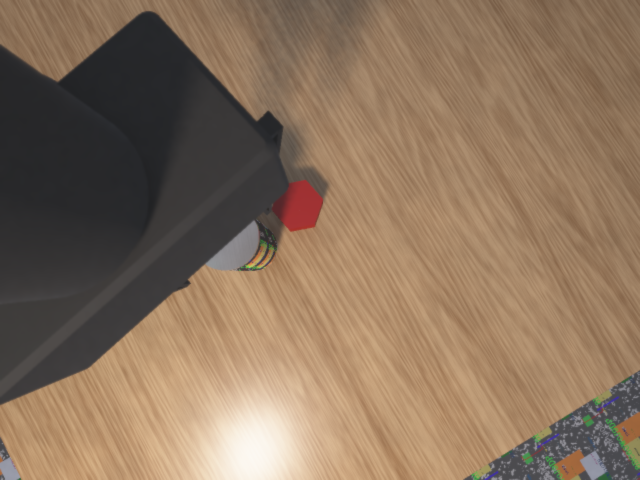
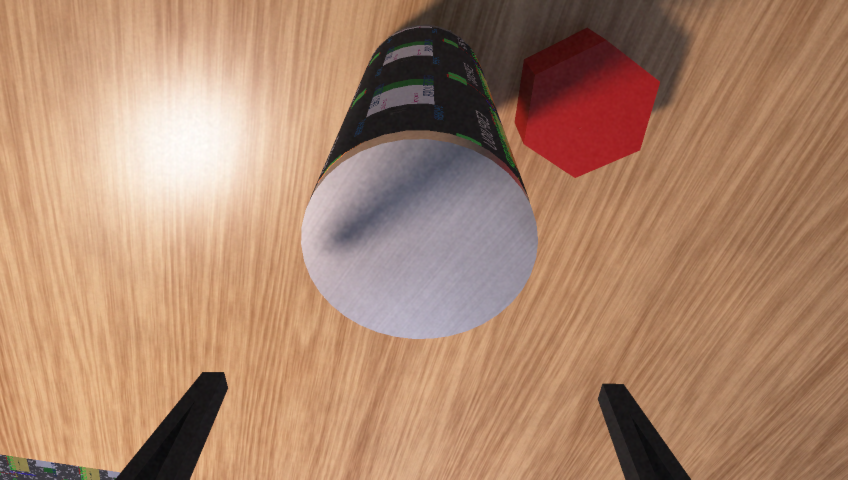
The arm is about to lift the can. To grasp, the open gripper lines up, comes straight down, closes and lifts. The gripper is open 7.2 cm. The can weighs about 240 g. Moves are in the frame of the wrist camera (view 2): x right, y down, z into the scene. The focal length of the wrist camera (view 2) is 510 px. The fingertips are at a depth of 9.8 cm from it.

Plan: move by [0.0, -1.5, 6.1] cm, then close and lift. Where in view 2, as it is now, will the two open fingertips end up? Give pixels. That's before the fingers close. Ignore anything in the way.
[301, 278] and [532, 285]

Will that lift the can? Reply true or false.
false

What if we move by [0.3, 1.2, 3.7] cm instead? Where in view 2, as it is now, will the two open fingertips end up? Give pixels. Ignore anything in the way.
[290, 386] and [561, 394]

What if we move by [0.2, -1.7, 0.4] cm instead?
[243, 291] and [602, 303]

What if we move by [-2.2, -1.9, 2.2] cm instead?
[168, 273] and [473, 282]

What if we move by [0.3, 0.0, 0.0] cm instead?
[242, 380] and [616, 391]

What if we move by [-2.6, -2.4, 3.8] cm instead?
[184, 249] and [455, 258]

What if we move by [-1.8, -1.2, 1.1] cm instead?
[162, 311] and [500, 321]

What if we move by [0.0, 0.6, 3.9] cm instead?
[284, 360] and [551, 368]
